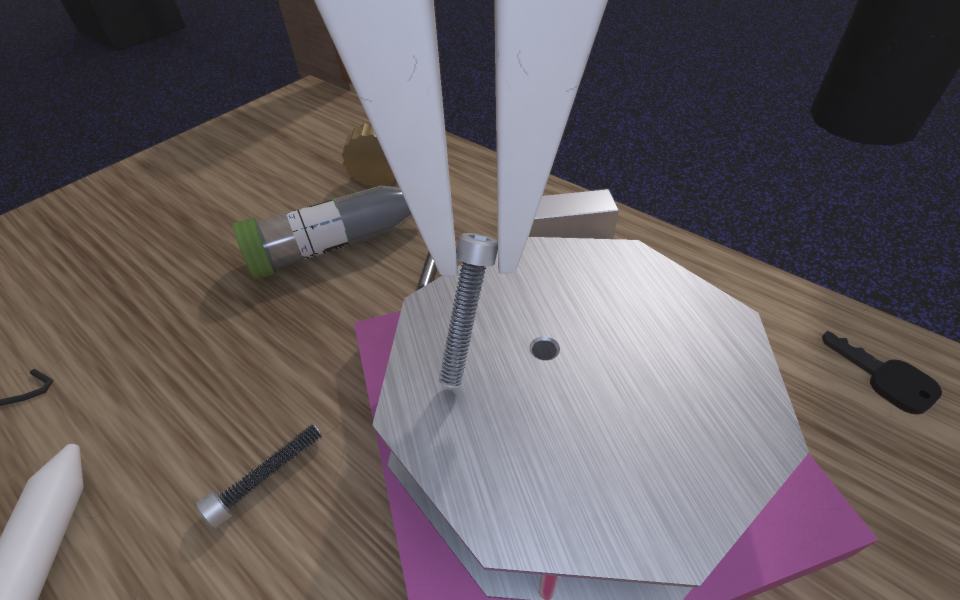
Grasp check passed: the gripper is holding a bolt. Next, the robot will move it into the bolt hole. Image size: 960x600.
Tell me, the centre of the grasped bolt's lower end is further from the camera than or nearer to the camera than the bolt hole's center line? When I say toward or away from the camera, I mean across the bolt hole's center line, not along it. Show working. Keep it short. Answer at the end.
Leading end at (449,382), bolt hole at (544,348)
Gap along the axis ≈ 4.6 mm
Pushed straight in, it lands at (450,390)
Its miss has a component of 41.0 px nearer to the camera
Scale that way ≈ 2.38 px/mm
Offset = 41.0 / 2.38 = 17.2 mm
Final answer: nearer
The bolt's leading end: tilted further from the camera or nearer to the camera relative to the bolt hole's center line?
nearer
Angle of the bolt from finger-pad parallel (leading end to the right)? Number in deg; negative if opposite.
-14
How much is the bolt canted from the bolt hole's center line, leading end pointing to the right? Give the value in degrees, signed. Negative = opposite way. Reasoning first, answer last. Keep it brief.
Leading end at (449,382)
30 mm back along its center line: (467,298)
If it were straight, that would be at (441,324)
The difference has a component of 22.1 px to the right
At about 3.31 px/mm, that's 22.1 / 3.31 = 6.7 mm
Its top leans asin(6.7 / 30) = 13° that way, so its leading end points to the left
Final answer: -13
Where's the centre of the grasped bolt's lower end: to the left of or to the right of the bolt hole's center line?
left
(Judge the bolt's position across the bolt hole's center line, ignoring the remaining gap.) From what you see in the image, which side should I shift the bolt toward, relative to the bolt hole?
The right
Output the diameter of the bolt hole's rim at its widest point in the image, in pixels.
25 px
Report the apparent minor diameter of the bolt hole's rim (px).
20 px
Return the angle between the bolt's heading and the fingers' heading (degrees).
32 degrees
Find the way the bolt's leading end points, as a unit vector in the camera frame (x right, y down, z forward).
[-0.20, 0.93, 0.30]
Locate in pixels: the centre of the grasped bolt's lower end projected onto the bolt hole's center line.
(545,340)
